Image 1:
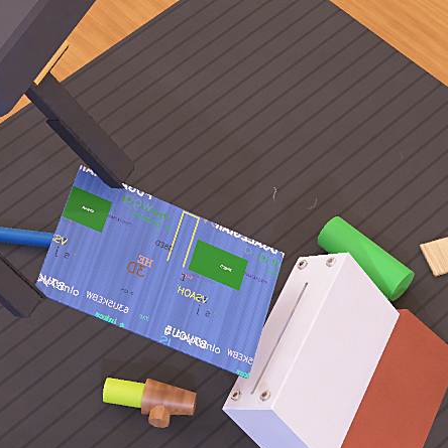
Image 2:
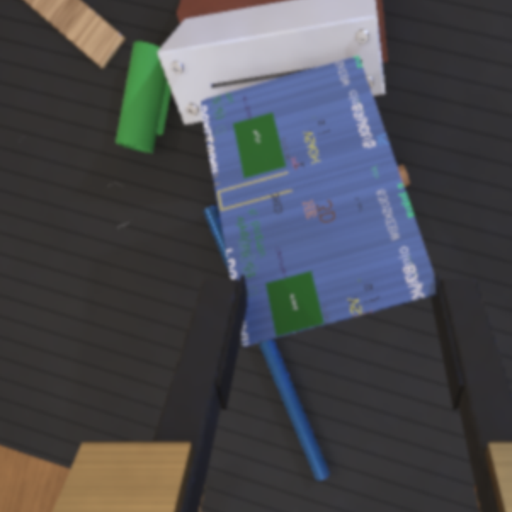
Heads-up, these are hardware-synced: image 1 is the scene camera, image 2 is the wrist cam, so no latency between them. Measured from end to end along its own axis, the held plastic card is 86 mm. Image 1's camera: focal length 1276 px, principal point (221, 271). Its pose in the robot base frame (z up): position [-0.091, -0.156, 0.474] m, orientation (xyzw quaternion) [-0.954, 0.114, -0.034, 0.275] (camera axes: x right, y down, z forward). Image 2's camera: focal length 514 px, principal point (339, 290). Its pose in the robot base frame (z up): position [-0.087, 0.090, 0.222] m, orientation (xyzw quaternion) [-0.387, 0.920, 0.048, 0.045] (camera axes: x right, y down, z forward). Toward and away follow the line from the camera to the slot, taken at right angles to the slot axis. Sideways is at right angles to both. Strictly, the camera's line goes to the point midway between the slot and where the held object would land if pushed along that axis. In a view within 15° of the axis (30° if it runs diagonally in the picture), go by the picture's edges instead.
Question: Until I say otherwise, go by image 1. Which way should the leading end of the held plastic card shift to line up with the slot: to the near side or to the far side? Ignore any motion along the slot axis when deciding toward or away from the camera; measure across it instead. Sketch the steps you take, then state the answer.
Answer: Image 1: tip at (266, 314), slot at (280, 336)
Image 2: tip at (279, 78), slot at (285, 74)
Let g be the gap along the axis, d the offset away from image 1's camera, and s the offset to the right in image 1
s ≈ 1.9 mm
In image 1 it looks 9.6 mm out along the axis: 0.82 g + 0.57 d = 9.6
In image 2 it looks 1.7 mm out along the axis: 0.36 g + 0.93 d - 0.09 s = 1.7
Solving: g = 14.1 mm, d = -3.4 mm
=> far side

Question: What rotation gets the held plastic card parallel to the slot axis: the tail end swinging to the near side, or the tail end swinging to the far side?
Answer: near side

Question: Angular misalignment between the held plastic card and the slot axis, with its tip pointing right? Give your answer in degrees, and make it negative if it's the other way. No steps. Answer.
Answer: 24

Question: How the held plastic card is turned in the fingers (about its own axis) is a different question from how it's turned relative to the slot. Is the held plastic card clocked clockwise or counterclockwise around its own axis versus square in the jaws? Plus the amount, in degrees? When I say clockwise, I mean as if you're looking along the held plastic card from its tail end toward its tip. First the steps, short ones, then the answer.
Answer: Across its tip, its midline runs from (249, 375) to (283, 256)
Square in the fingers, that would run from (246, 377) to (286, 254)
So it's rolled about 7° counterclockwise
=> 7° counterclockwise
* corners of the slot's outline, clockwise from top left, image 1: (304, 283), (307, 283), (253, 392), (250, 392)
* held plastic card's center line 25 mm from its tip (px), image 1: (207, 290)
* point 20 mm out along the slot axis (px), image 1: (250, 304)
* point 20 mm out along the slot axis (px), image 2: (279, 97)
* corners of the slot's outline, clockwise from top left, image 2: (212, 83), (359, 60), (360, 64), (213, 88)
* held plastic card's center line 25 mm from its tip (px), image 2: (294, 138)
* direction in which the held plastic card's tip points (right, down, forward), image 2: [-0.24, -0.90, 0.37]
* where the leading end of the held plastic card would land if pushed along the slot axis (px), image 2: (283, 63)
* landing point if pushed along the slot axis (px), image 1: (286, 337)

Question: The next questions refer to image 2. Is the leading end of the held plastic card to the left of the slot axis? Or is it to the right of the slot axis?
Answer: left

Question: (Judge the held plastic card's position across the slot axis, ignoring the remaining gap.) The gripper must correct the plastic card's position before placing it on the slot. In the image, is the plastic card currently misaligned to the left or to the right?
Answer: To the left
